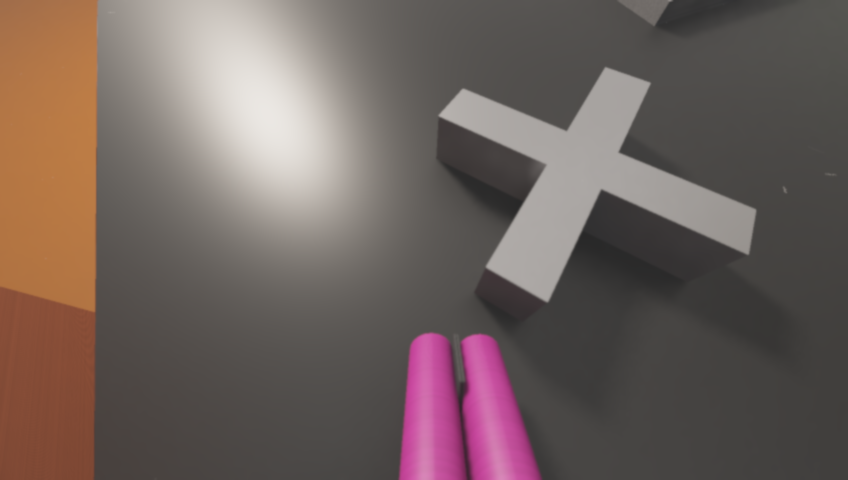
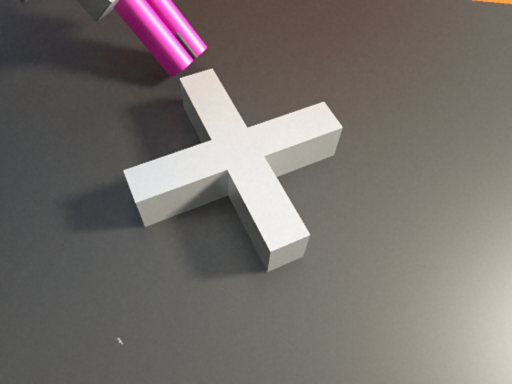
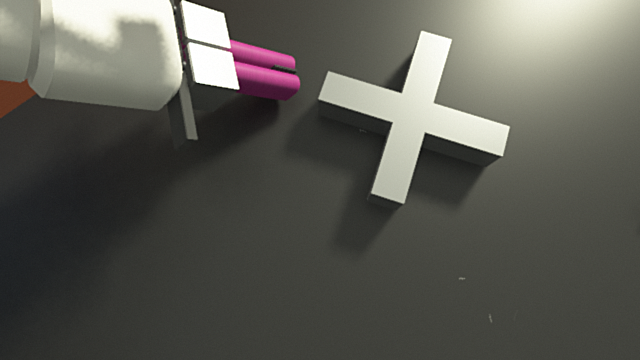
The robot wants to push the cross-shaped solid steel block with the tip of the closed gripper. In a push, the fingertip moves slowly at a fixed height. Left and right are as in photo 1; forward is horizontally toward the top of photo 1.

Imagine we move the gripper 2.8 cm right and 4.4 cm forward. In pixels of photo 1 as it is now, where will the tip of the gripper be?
[519, 241]

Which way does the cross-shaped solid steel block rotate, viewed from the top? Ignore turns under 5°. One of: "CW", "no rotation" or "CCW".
no rotation

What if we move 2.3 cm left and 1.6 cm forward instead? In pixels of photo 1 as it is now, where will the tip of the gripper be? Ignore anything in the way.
[387, 311]

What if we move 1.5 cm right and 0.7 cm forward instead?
[497, 339]

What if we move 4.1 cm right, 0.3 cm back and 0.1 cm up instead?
[583, 370]
